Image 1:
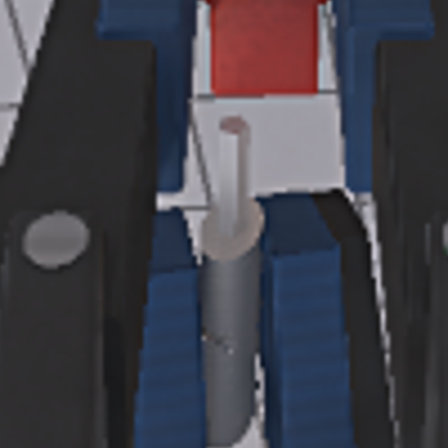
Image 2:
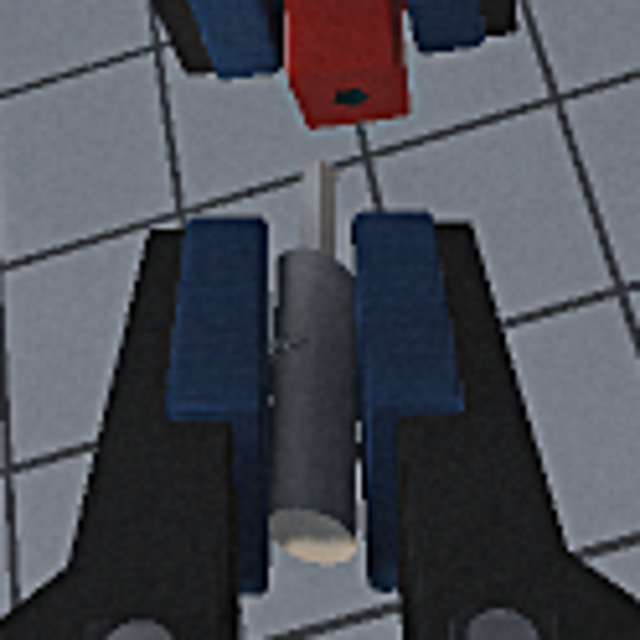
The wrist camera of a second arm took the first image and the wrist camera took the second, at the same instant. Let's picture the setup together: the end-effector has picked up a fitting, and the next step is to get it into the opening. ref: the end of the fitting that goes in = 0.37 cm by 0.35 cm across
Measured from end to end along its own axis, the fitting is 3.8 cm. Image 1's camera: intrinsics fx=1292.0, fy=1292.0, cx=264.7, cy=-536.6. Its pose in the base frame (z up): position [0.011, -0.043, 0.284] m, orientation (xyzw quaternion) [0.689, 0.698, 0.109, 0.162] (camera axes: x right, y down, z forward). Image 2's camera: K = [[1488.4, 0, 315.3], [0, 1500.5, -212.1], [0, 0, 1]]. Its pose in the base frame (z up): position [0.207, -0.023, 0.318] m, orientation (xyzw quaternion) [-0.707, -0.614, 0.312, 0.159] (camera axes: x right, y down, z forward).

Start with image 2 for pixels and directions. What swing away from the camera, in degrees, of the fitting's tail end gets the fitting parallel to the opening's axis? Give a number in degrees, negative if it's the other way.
13
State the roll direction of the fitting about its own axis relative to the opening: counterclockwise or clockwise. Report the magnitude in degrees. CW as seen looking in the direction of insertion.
Unclear from this view: somewhere between 13° clockwise and 28° counterclockwise. A closer look or another angle would help.
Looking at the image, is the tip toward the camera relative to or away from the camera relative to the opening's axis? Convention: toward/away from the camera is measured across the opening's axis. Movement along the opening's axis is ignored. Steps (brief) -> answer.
Image 2: tip at [318, 170], opening at [350, 97]
Image 1: tip at [233, 124], opening at [265, 52]
Let g be the gap along the axis, d the offset away from image 2's camera, and s the offset to the right in image 2
s ≈ -3.9 mm
In image 2 it looks 7.2 mm out along the axis: 0.88 g + 0.48 d + 0.01 s = 7.2
In image 1 it looks 7.5 mm out along the axis: 0.7 g - 0.71 d - 0.1 s = 7.5
Solving: g = 8.9 mm, d = -1.2 mm
Final answer: toward
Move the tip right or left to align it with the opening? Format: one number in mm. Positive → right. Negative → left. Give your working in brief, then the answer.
Tip at [318, 170], opening at [350, 97]
Gap along the axis ≈ 9.0 mm
Pushed straight in, it lands at [314, 93]
Its miss has a component of 35.8 px left
Scale that way ≈ 9.13 px/mm
Offset = 35.8 / 9.13 = 3.9 mm
Final answer: 3.9
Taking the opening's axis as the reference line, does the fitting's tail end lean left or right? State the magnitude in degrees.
left, 3°
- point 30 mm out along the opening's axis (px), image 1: [266, 239]
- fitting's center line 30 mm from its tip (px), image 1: [228, 354]
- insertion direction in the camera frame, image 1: [0.00, -0.93, -0.36]
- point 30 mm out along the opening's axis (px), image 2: [370, 377]
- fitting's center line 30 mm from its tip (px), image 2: [313, 445]
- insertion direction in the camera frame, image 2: [-0.05, -0.76, 0.64]
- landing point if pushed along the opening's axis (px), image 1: [232, 65]
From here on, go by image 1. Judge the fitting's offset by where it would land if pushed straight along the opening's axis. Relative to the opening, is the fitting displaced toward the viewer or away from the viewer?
Toward the viewer
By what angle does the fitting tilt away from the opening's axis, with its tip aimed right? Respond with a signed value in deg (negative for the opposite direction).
2
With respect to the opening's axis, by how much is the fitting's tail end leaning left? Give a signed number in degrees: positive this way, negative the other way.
2
